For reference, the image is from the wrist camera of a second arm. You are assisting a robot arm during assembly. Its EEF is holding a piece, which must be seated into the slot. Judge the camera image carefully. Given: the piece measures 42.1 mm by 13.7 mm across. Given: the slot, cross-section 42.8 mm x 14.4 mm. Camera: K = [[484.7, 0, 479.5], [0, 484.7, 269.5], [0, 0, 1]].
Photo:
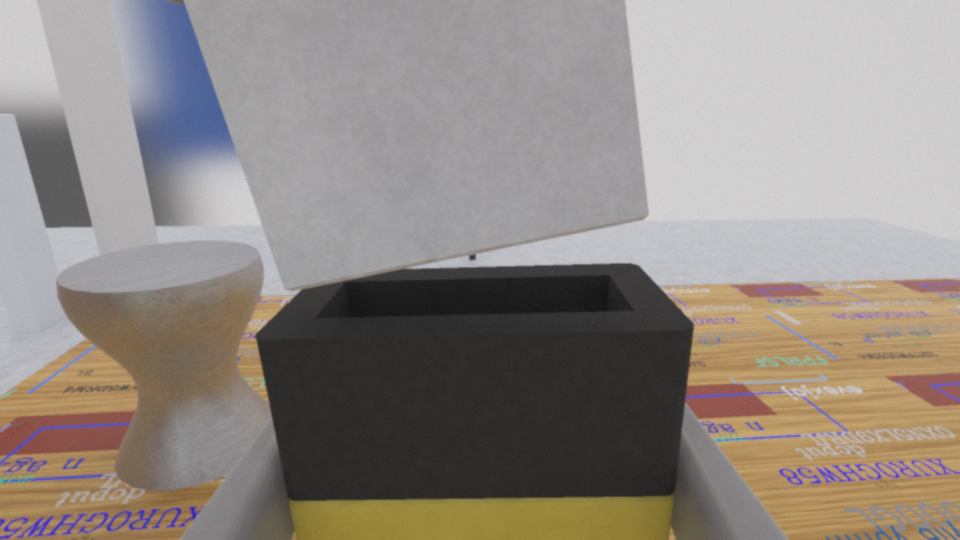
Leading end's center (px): (465, 243)
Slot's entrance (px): (474, 294)
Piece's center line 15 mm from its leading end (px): (437, 122)
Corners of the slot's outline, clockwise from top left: (344, 281), (609, 275), (634, 310), (314, 318)
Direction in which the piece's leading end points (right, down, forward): [0.21, 0.94, 0.29]
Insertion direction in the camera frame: [0.03, 0.95, 0.32]
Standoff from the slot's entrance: 10 mm
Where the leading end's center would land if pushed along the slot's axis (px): (468, 315)
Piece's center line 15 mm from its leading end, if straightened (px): (459, 119)
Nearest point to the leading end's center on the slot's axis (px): (472, 228)
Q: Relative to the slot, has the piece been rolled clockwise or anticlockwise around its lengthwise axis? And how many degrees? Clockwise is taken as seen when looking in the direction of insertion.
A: 1 deg anticlockwise
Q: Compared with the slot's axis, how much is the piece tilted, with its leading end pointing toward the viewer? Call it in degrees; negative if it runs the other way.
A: 2
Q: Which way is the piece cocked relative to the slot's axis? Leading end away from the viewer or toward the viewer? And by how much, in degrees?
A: 2 deg toward
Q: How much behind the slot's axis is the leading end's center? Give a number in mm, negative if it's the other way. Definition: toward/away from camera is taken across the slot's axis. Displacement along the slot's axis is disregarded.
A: -8
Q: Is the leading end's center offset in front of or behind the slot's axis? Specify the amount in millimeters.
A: 8 mm in front
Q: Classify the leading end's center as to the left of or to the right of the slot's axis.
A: Left
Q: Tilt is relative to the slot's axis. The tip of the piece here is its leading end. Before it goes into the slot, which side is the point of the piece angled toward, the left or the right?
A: It's angled toward the right.
